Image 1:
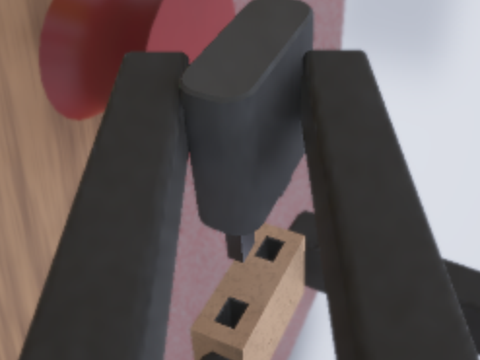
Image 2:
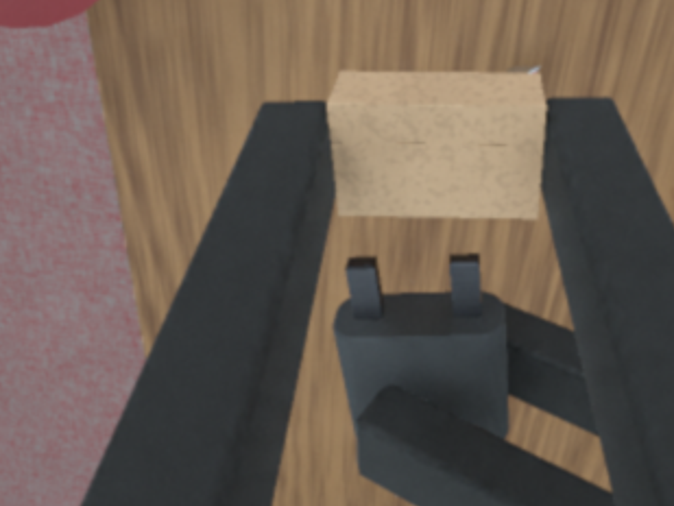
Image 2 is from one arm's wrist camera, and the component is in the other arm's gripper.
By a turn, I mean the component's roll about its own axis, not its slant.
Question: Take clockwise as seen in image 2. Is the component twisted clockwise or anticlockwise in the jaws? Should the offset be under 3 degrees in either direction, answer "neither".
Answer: Anticlockwise
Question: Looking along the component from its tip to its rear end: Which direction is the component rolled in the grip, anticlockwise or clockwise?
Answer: Anticlockwise
